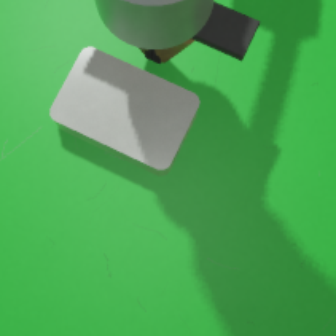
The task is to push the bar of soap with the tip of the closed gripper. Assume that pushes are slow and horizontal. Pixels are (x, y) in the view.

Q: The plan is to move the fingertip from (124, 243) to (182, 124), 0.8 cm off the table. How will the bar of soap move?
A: It slides, and turns counterclockwise by about 40° (seen from above).

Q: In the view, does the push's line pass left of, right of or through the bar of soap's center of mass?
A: Right of it

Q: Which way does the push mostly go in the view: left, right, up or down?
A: up
